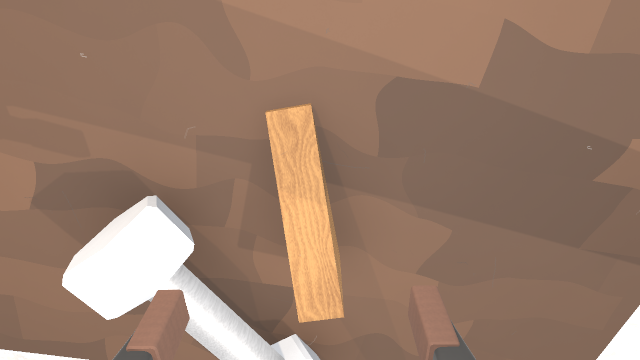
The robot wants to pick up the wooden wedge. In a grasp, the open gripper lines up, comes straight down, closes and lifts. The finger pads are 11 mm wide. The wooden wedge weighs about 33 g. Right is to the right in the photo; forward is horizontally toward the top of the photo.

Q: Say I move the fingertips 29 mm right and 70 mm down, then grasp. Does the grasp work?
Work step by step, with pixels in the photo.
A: Open fingertips: (289, 199) and (436, 196)
Their height above the table: 16 mm
Way in: a finger hits the wooden wedge at (285, 220).
Answer: No
